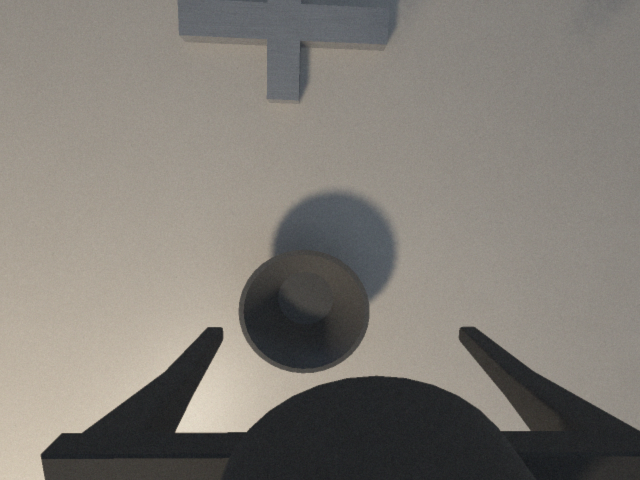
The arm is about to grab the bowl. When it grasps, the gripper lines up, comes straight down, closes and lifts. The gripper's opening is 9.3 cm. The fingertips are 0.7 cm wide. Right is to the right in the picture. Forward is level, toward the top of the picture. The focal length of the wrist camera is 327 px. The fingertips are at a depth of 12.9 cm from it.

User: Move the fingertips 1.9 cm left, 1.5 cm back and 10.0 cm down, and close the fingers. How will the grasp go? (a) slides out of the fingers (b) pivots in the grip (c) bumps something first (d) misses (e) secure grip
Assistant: e

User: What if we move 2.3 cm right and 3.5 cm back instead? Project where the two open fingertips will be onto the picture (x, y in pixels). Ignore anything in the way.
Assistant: (283, 412) and (506, 411)

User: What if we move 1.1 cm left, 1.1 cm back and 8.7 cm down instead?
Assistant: (244, 287) and (385, 287)
